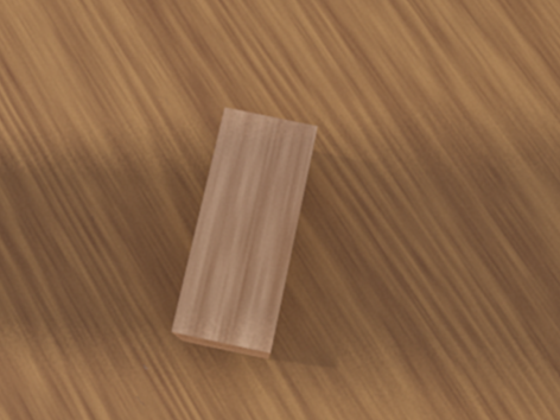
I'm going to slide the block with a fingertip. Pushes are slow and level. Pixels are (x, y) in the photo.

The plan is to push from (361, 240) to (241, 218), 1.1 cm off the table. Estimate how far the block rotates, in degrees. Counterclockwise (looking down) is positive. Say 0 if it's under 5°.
24
